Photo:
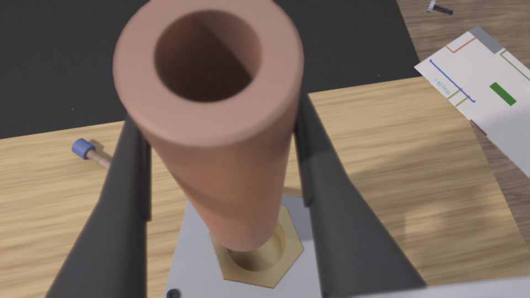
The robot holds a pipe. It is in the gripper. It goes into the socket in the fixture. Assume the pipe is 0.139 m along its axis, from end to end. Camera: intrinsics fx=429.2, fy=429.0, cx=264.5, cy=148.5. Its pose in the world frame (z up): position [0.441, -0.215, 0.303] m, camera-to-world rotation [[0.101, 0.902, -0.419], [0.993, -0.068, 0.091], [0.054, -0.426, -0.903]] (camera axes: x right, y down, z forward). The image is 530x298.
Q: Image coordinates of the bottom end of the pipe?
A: [243, 215]
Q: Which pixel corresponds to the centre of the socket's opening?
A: [256, 240]
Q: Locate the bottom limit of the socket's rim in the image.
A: [256, 271]
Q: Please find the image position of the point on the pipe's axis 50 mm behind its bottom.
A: [237, 188]
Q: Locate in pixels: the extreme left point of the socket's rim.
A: [226, 240]
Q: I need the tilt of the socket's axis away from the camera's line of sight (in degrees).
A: 13.3°
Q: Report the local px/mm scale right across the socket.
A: 1.7
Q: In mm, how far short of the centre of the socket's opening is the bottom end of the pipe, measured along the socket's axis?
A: Unclear when looking along the axis: about 24 to 50 mm. A look from the side would help.
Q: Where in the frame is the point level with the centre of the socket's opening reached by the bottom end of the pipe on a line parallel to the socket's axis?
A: [242, 237]
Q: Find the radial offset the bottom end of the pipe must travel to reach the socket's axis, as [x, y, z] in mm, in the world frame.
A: [2.5, 7.8, 0.0]
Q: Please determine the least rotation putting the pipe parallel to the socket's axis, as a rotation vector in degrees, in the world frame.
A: [-3, -5, 0]
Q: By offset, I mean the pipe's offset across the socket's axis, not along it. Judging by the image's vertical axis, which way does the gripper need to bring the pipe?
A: Down
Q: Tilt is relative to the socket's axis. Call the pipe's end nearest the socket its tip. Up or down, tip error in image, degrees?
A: Up 4.8°
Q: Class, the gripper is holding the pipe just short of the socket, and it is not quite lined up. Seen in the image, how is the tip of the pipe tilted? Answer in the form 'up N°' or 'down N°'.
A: up 4.8°
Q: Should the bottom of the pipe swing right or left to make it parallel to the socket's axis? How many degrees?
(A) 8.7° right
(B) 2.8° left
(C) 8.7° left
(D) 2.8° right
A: B
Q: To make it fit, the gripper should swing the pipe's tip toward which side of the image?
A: Left
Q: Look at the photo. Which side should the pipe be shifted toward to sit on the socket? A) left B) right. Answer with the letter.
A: B
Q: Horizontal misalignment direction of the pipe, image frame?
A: left
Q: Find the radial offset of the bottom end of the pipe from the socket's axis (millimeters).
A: 8.2 mm
